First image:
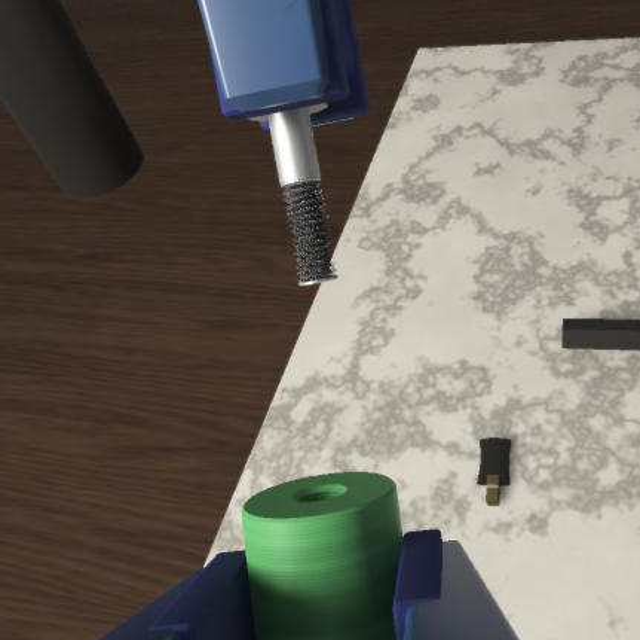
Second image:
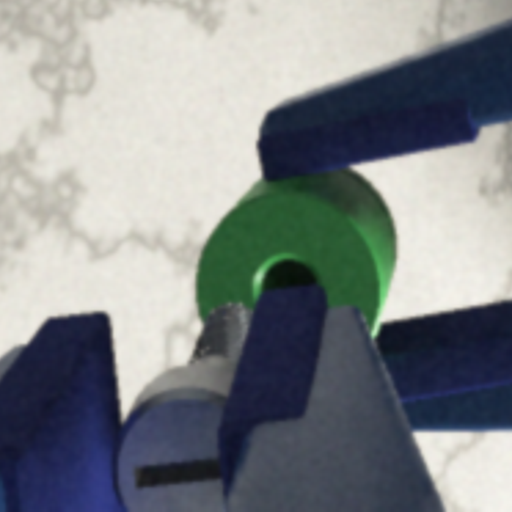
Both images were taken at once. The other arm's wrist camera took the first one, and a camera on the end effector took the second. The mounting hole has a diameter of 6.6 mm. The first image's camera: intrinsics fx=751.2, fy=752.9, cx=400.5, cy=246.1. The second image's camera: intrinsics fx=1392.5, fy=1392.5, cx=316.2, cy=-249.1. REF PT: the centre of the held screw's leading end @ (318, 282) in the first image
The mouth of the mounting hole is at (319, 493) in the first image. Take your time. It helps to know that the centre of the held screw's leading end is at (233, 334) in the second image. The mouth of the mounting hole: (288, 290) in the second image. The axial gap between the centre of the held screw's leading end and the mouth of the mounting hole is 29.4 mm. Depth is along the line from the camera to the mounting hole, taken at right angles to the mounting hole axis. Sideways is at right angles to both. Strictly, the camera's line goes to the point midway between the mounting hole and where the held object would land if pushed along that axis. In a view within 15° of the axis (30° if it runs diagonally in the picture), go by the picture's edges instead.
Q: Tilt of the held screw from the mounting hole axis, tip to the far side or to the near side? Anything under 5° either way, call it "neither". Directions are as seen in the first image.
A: neither
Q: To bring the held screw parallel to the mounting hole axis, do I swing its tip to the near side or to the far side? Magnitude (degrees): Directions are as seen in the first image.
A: Near side, 4°
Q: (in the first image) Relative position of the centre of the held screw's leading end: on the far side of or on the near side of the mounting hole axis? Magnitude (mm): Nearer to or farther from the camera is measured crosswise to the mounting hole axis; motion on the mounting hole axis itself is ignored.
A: Near side, 0.6 mm
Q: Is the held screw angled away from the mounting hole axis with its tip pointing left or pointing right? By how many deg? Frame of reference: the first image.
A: Right, 3°
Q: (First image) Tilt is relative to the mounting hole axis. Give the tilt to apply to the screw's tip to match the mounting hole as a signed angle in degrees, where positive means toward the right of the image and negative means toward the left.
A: -3°
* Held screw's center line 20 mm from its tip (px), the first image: (293, 143)
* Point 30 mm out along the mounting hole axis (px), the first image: (293, 281)
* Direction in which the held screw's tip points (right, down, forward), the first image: [0.18, 0.98, 0.03]
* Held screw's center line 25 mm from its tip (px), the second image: (197, 443)
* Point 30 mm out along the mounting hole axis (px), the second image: (240, 376)
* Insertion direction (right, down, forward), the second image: [0.13, 0.12, 0.98]
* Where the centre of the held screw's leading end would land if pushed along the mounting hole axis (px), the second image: (281, 258)
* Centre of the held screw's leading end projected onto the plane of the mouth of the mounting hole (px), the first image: (344, 490)
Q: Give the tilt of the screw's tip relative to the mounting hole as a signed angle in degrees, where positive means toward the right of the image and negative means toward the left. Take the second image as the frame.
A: -5°
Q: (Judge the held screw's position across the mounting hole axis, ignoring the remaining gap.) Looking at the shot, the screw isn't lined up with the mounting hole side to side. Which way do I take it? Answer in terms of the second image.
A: Right
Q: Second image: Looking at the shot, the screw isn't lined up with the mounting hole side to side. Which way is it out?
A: Left
